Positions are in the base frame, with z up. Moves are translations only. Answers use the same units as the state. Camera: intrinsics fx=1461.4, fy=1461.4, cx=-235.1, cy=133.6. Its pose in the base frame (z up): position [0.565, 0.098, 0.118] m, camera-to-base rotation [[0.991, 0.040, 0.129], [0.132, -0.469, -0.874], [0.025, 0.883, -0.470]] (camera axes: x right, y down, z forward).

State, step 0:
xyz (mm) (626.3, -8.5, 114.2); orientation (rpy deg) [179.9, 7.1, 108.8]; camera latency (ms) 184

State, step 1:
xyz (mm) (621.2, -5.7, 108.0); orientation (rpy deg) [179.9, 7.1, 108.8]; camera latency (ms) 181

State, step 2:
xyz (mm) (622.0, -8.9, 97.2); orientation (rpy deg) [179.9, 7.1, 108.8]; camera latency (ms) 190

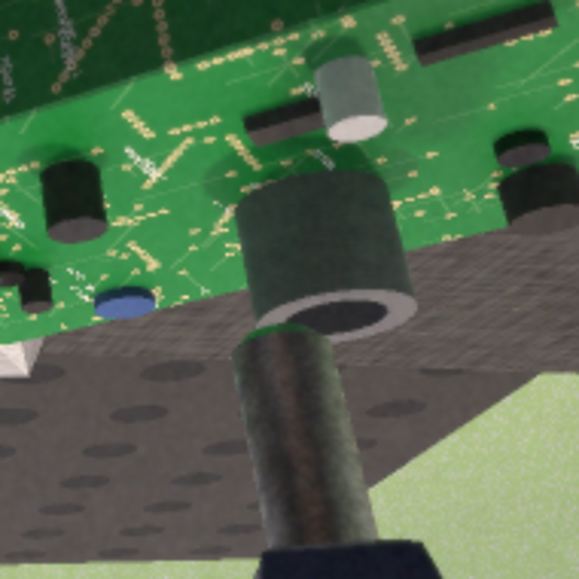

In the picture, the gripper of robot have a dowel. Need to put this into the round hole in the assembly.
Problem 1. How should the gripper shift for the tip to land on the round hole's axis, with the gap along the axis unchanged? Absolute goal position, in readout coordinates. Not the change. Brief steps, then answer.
Now at (622.0, -8.9, 97.2)
Move by (18.7, -22.3, 0.0)
x: 622.0 + 18.7 = 640.7
y: -8.9 - 22.3 = -31.2
z: 97.2 + 0.0 = 97.2
Final answer: (640.7, -31.2, 97.2)
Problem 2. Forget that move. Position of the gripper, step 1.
(621.2, -5.7, 108.0)
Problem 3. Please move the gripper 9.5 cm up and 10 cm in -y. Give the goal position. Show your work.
Now at (622.0, -8.9, 97.2)
Move by (0.0, -100.0, 95.0)
x: 622.0 + 0.0 = 622.0
y: -8.9 - 100.0 = -108.9
z: 97.2 + 95.0 = 192.2
Final answer: (622.0, -108.9, 192.2)
